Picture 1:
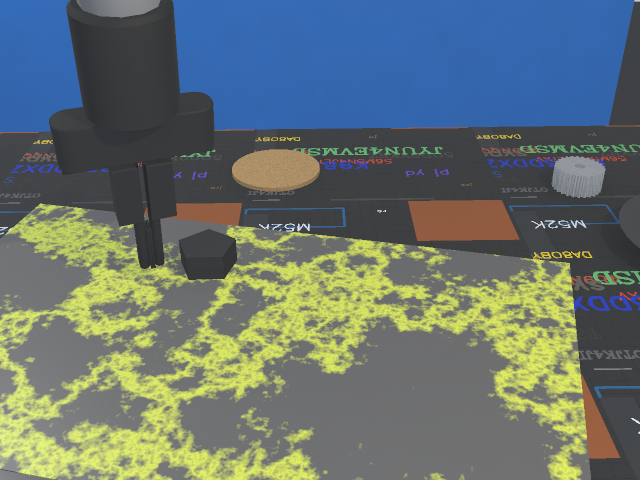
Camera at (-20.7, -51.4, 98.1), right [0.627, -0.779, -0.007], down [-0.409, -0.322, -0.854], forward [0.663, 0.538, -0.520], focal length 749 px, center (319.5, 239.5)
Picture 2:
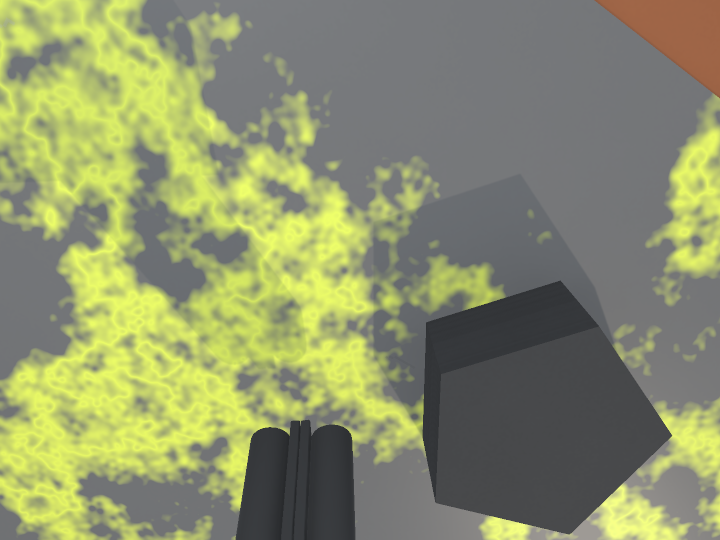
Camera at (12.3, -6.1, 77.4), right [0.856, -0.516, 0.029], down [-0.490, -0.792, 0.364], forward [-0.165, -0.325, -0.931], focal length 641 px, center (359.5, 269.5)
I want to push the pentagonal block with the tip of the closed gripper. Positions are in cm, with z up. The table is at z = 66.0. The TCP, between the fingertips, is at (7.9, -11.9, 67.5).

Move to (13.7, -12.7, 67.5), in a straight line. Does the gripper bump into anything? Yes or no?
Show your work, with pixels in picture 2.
Path of the gripper's tip: (303, 444) to (604, 326)
Height above the table: 1.5 cm to 1.5 cm
After 1.6 cm, a finger hits the pentagonal block at (438, 444).
Answer: Yes

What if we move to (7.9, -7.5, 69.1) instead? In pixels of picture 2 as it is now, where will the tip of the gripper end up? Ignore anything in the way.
(123, 291)
